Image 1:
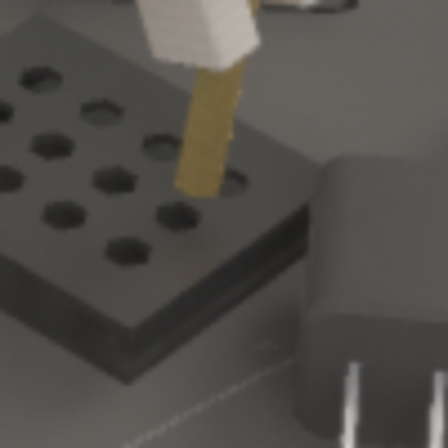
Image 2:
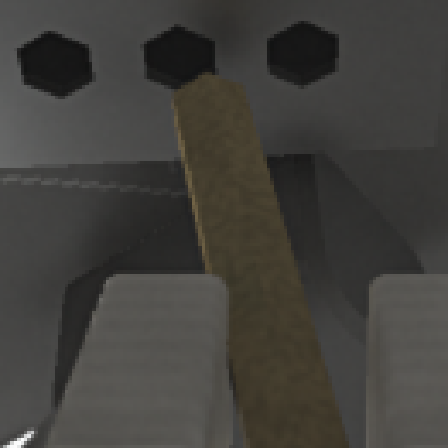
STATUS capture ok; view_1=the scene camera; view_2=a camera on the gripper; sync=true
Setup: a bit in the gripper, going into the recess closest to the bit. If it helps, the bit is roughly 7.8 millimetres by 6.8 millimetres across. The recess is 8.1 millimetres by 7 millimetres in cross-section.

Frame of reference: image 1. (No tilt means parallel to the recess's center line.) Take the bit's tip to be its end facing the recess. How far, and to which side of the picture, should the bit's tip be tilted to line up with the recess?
6.4° to the right
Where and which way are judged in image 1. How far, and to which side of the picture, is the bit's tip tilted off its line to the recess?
6.4° to the left
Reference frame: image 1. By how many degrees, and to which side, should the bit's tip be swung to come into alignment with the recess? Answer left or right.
6.4 degrees, right
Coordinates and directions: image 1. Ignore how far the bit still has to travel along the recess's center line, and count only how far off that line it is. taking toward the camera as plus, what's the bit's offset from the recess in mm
-1.2 mm
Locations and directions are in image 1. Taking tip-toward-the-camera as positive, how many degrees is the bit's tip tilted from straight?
5.0 degrees
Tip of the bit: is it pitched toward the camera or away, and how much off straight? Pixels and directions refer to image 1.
Toward, 5.0°
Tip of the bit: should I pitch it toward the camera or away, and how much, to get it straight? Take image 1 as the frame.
Away, 5.0°
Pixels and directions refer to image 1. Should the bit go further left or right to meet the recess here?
left
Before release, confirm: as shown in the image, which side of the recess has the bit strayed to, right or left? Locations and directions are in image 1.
Right
